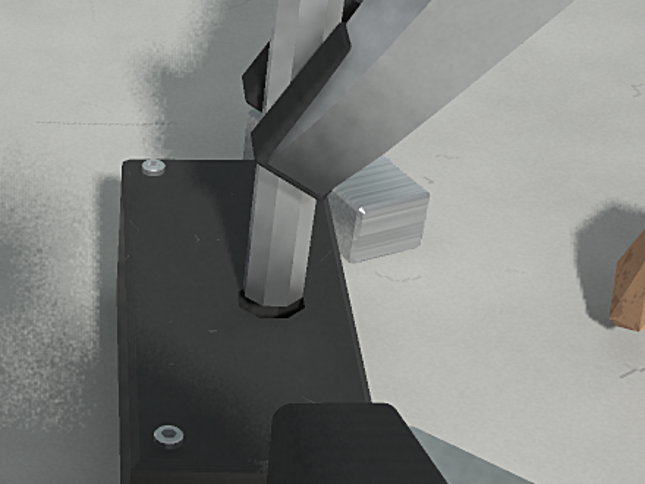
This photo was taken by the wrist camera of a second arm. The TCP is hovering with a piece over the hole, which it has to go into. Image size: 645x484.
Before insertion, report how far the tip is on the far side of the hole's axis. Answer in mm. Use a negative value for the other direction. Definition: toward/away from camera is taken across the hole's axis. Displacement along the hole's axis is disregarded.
0.0
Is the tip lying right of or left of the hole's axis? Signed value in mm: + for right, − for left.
+0.1
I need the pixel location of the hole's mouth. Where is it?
[270, 300]
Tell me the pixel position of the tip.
[272, 290]
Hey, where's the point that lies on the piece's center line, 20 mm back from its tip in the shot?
[286, 180]
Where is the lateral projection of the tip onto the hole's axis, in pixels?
[272, 290]
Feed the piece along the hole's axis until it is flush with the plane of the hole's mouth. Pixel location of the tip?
[271, 300]
